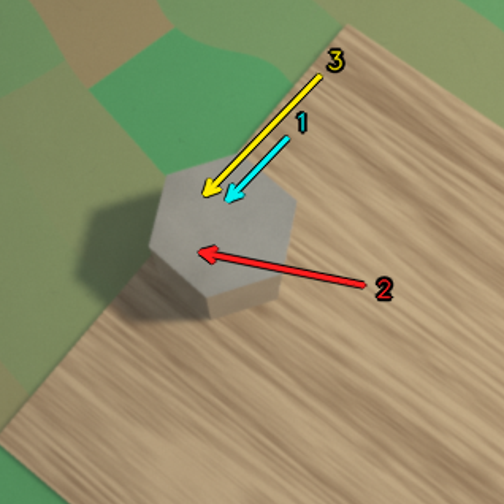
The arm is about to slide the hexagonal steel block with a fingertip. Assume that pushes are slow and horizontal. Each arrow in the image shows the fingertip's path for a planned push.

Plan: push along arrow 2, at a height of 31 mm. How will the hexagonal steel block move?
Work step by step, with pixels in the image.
The push goes from (363, 285) to (201, 252).
In the image, it goes mostly left.
The center of mass is at (224, 239). Projected to the push's height, it's at (223, 230).
The push's line passes below the center of mass.
Pushing left, below the center of mass, turns it clockwise.
Answer: It slides, and turns clockwise by about 50° (seen from above).
